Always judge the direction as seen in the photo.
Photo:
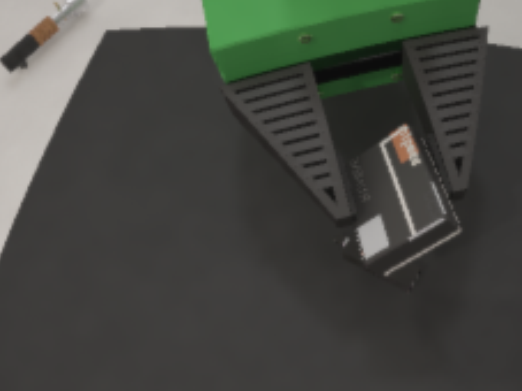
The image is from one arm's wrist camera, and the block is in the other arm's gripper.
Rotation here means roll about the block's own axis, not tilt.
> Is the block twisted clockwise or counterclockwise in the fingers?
counterclockwise
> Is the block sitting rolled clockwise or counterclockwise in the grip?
counterclockwise
